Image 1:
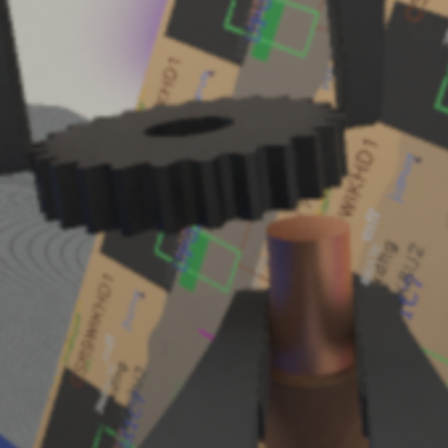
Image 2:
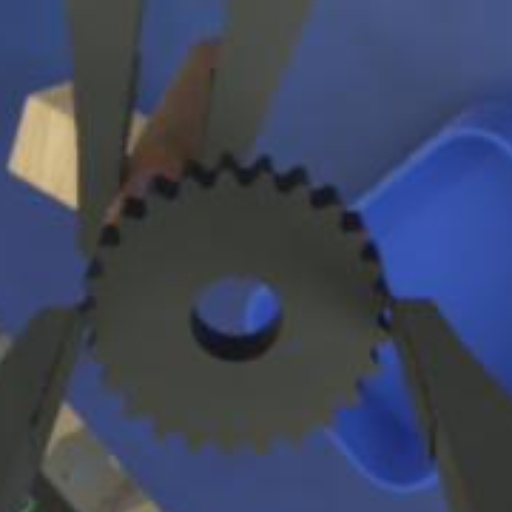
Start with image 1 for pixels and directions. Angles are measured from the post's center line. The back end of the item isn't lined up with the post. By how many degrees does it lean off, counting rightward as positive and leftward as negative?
-3°

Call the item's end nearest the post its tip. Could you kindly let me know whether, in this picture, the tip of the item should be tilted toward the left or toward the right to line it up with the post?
The tip should be tilted toward the left.

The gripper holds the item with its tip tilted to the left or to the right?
The tip is tilted to the right.

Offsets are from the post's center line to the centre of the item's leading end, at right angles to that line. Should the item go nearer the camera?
Yes

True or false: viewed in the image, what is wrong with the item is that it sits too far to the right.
False

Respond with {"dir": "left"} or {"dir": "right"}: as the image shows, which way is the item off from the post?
{"dir": "left"}
